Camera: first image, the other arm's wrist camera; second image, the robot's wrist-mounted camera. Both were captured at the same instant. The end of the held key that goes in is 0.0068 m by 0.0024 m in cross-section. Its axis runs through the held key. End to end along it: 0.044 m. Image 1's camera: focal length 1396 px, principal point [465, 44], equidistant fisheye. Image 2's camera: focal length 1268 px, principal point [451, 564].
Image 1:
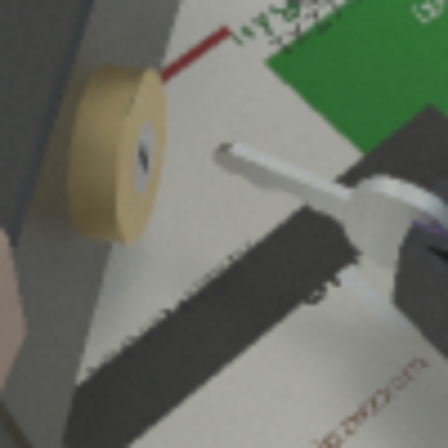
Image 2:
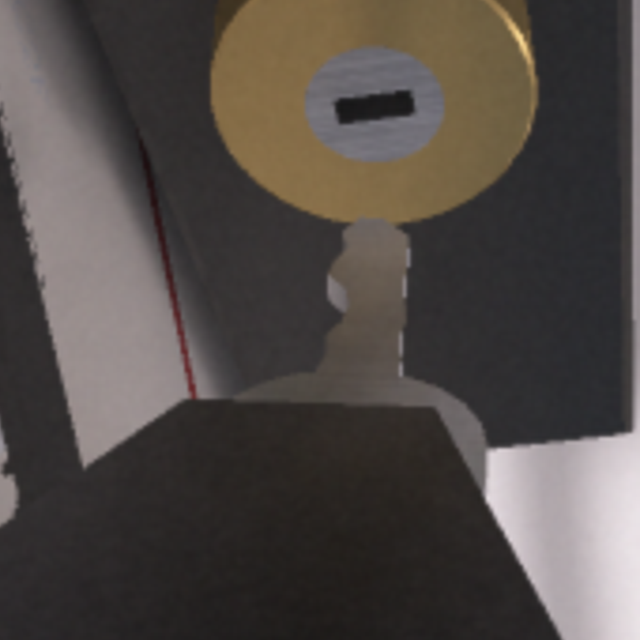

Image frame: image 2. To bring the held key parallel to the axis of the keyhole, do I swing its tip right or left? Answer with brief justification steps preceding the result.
Tip at [371, 230]
20 mm back along its center line: [357, 356]
If it were straight, that would be at [374, 408]
The difference has a component of 15.4 px left
At about 12.66 px/mm, that's 15.4 / 12.66 = 1.2 mm
Its back end leans asin(1.2 / 20) = 3° that way, so its tip points right
Answer: left

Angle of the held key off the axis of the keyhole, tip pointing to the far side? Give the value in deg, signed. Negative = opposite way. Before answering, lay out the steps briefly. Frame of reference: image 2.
If it were straight, the held key would be seen about 44° from end-on
It's seen about 29° from end-on
Its back end leans 44 - 29 = 15° to the near side, so its tip points to the far side
Answer: 15

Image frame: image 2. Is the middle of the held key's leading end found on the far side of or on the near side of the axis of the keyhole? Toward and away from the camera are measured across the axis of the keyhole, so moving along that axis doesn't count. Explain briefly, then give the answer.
Image 2: tip at [371, 230], keyhole at [374, 107]
Image 1: tip at [216, 152], keyhole at [143, 157]
Let g be the gap along the axis, d the offset away from image 2's camera, and s the offset to the right in image 2
s ≈ -0.5 mm
In image 2 it looks 10.3 mm out along the axis: 0.63 g + 0.78 d = 10.3
In image 1 it looks 12.2 mm out along the axis: 0.97 g + 0.15 d - 0.19 s = 12.2
Solving: g = 11.9 mm, d = 3.6 mm
Answer: far side

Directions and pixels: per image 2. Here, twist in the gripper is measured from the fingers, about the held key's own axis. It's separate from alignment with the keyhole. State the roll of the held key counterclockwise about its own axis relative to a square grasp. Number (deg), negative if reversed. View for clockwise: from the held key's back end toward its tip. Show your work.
Across its tip, its midline runs from [359, 229] to [382, 230]
Square in the fingers, that would run from [359, 229] to [382, 230]
So it's rolled about 0°
Answer: 0

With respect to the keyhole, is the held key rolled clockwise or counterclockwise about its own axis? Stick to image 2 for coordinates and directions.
clockwise

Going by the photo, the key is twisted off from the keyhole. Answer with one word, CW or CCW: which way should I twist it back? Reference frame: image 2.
CCW
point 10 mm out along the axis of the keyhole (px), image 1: [201, 165]
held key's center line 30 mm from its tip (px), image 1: [378, 220]
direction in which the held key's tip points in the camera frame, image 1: [-0.92, -0.35, 0.18]
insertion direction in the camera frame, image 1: [-0.99, -0.12, 0.03]
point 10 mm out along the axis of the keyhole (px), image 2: [376, 183]
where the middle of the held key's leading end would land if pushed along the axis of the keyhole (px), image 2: [369, 138]
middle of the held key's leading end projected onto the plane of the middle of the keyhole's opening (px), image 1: [149, 143]

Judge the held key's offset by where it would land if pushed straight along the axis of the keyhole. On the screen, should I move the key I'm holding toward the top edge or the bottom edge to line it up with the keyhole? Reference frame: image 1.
bottom

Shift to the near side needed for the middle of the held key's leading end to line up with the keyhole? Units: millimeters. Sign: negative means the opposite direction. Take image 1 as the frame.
2.7

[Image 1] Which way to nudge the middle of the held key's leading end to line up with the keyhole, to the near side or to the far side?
near side
